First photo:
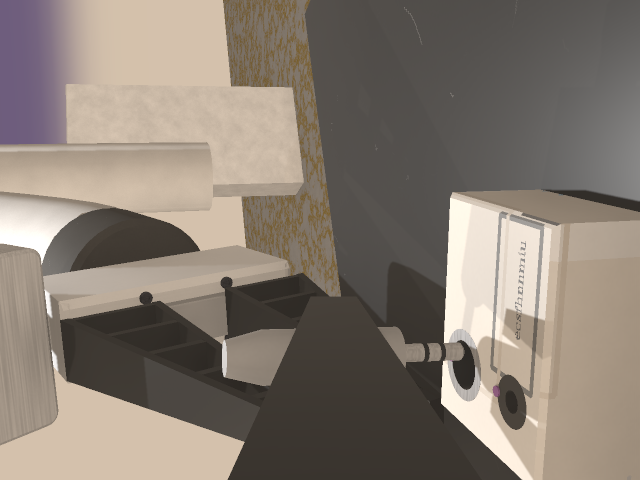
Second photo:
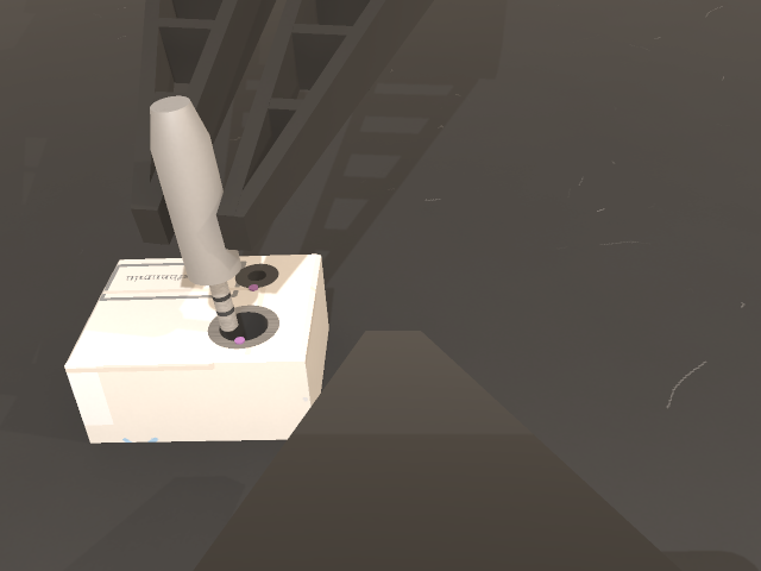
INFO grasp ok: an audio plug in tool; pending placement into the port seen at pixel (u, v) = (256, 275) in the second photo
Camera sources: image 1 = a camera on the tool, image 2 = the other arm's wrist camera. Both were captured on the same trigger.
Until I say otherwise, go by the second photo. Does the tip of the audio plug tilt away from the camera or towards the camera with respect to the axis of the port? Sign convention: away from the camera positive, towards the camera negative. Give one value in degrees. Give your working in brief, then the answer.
Tip at (230, 327)
30 mm back along its center line: (194, 196)
If it were straight, that would be at (204, 194)
The difference has a component of 0.2 px towards the camera
At about 2.57 px/mm, that's 0.2 / 2.57 = 0.1 mm
Its tail end leans asin(0.1 / 30) = 0° that way
So: 0

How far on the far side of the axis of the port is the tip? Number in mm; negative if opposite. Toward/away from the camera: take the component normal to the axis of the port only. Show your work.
The second photo: tip at (230, 327), port at (256, 275)
The first photo: tip at (461, 351), port at (511, 402)
Let g be the gap along the axis, d the offset away from the second photo's camera, and s the offset to the right in the second photo
s ≈ -7.3 mm
In the second photo it looks -9.4 mm out along the axis: 0.84 g + 0.54 d + 0.01 s = -9.4
In the first photo it looks 7.8 mm out along the axis: 0.87 g - 0.48 d + 0.11 s = 7.8
Solving: g = 0.2 mm, d = -17.6 mm
So: -17.6

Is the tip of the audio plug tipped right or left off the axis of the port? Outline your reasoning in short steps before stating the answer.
Tip at (230, 327)
30 mm back along its center line: (194, 196)
If it were straight, that would be at (204, 194)
The difference has a component of 10.1 px left
At about 5.7 px/mm, that's 10.1 / 5.7 = 1.8 mm
Its tail end leans asin(1.8 / 30) = 3° that way, so its tip points right
So: right
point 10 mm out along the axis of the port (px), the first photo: (460, 408)
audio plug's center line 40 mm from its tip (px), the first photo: (264, 357)
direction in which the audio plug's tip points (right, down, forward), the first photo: [0.96, 0.02, 0.27]
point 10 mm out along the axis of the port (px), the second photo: (250, 236)
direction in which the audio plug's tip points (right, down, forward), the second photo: [0.11, 0.81, 0.58]
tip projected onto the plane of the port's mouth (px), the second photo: (230, 328)
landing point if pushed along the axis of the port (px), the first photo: (462, 351)

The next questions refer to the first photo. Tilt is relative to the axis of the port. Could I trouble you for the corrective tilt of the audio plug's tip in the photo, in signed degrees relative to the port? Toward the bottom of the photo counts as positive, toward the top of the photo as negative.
-3°

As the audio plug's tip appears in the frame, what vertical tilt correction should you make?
Tip tilted up
